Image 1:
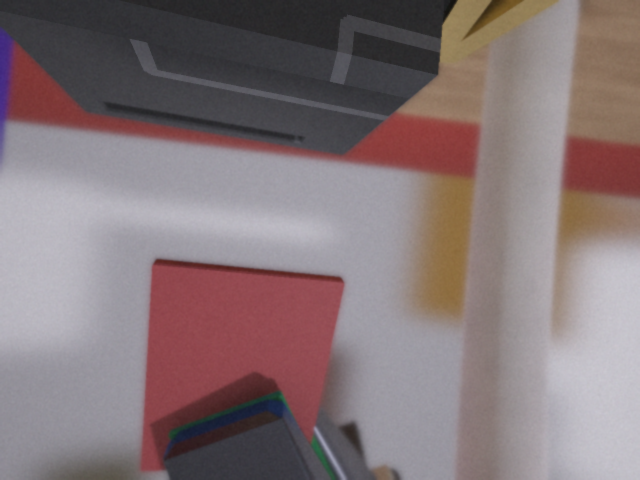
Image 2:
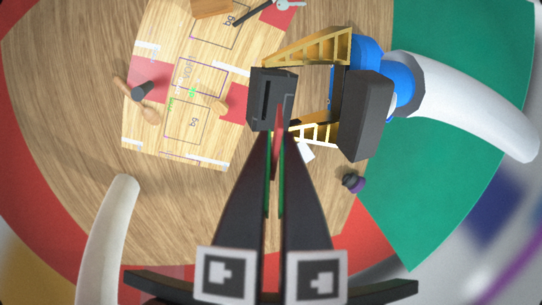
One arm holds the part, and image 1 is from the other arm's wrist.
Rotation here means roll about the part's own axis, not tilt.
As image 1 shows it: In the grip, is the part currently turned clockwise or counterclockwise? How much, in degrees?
counterclockwise, 6°

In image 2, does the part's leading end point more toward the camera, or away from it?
away

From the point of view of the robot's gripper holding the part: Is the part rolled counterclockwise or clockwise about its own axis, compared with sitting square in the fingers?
clockwise

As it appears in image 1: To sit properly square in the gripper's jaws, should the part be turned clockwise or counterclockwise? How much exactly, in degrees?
clockwise, 6°

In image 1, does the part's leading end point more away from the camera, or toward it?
toward

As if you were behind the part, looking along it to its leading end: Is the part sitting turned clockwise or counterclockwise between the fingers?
clockwise
